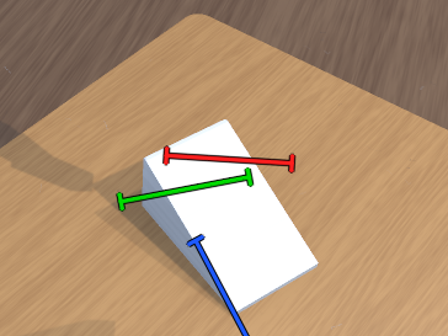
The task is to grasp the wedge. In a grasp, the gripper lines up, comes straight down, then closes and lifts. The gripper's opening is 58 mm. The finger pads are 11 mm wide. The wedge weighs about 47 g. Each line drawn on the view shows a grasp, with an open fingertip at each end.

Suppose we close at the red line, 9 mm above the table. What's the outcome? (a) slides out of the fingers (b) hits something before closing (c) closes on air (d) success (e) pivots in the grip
a
